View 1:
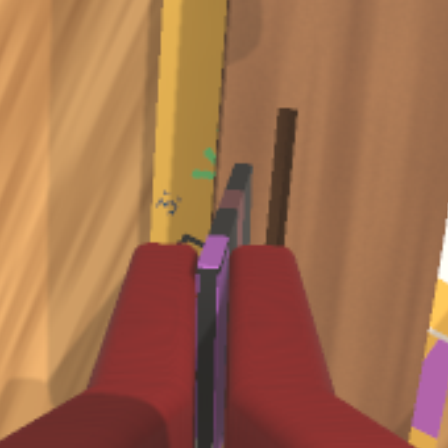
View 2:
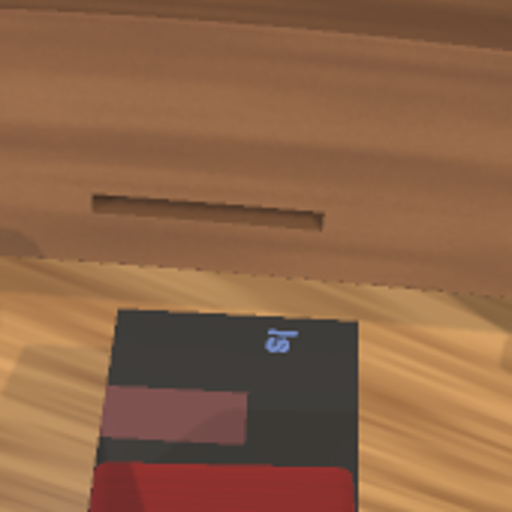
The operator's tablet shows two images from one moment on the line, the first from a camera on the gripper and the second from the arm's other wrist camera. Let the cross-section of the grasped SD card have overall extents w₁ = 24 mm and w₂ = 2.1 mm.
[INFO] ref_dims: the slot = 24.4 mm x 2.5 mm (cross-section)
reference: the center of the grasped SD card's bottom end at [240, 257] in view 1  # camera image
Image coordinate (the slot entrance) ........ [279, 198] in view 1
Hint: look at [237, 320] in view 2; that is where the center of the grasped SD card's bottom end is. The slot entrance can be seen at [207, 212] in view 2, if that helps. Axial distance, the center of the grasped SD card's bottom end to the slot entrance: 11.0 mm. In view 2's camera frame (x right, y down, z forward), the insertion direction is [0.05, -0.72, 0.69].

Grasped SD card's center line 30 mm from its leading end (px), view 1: [208, 372]
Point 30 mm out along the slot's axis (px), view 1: [292, 295]
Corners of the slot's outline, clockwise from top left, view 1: [278, 107], [297, 109], [280, 285], [261, 283]
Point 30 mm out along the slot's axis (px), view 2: [185, 421]
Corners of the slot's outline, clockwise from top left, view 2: [91, 193], [325, 212], [322, 231], [91, 212]
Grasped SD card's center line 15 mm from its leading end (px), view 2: [228, 441]
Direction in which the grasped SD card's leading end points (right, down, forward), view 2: [0.06, -0.80, 0.60]
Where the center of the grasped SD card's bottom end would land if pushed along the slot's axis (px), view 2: [242, 251]
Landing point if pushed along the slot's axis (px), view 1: [239, 224]
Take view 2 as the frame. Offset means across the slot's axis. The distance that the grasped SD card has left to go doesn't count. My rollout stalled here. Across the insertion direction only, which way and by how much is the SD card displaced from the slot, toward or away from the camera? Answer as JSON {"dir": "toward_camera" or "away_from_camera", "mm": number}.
{"dir": "away_from_camera", "mm": 4.8}
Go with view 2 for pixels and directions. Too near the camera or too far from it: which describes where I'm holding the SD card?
Too far from it.
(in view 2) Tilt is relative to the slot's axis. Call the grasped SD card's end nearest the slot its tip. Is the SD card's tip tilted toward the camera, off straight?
Yes.
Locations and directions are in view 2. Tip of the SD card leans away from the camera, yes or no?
No
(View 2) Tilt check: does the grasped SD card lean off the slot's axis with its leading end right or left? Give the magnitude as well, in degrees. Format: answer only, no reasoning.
0°
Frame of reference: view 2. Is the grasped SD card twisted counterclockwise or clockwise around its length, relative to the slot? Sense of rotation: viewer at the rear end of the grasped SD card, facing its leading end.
Counterclockwise
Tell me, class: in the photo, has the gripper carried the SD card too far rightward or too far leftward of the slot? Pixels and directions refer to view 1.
It has carried it too far leftward.
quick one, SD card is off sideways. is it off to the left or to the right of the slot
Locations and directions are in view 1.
to the left
